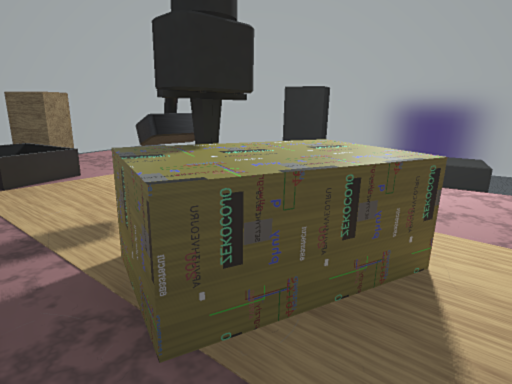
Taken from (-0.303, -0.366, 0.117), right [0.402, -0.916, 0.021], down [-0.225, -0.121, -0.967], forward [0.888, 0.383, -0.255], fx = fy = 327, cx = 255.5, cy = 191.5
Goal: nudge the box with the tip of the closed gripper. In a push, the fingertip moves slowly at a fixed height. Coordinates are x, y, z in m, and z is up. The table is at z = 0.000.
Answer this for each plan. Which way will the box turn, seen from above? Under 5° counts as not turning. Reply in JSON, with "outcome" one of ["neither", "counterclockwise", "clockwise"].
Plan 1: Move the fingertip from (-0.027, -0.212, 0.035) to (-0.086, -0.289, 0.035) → {"outcome": "neither"}
